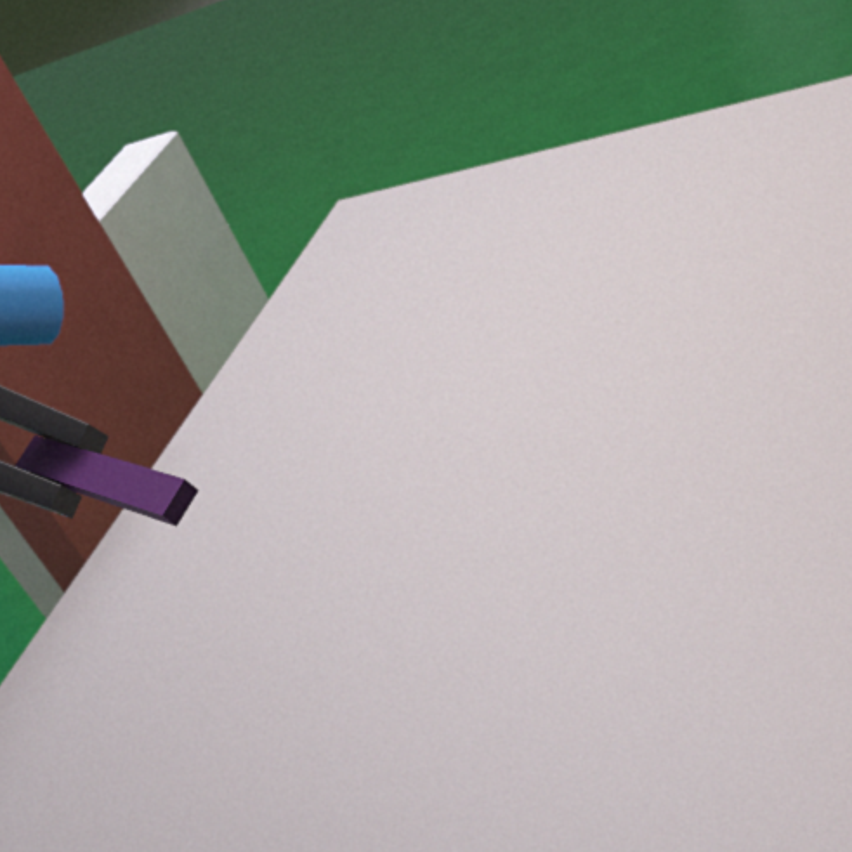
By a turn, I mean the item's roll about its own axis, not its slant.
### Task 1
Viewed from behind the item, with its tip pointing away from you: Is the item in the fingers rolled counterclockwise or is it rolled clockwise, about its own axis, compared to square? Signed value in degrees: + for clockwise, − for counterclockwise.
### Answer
-10.1
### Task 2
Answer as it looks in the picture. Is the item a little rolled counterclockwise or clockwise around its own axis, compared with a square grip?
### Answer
clockwise
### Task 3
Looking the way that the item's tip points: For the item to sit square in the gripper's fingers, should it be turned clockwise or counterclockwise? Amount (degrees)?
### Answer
clockwise, 10.1 degrees
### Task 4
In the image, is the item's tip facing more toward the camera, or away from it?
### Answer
toward
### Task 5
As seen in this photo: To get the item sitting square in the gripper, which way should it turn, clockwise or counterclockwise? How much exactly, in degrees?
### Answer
counterclockwise, 10.1 degrees
